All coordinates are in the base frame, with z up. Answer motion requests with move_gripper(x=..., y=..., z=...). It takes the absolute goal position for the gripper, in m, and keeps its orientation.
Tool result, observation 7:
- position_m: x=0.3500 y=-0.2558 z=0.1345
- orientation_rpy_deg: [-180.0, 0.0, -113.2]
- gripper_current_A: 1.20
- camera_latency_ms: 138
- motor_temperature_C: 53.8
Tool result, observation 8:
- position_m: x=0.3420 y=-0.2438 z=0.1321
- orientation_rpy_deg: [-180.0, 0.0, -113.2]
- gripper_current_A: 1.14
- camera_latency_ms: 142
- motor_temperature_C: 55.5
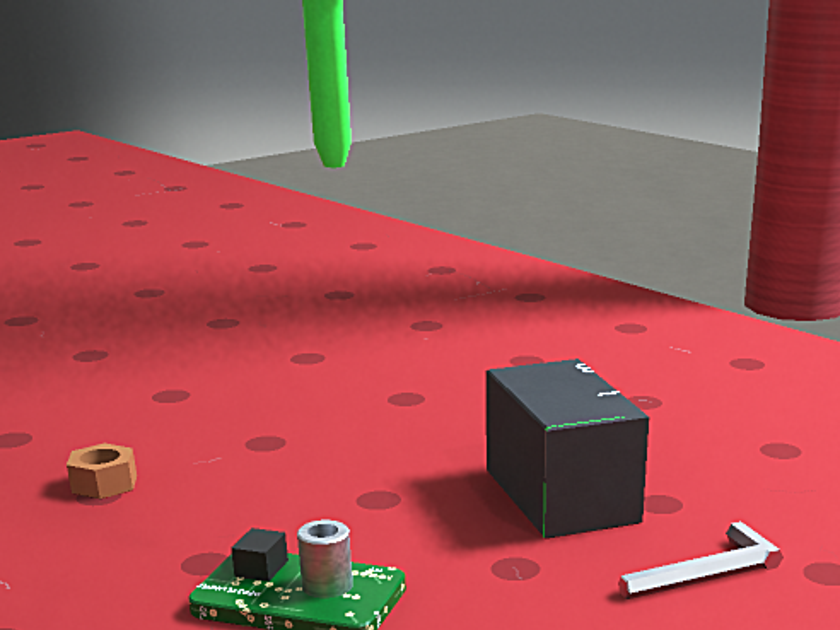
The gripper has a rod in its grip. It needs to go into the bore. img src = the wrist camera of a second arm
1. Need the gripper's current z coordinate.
0.1321
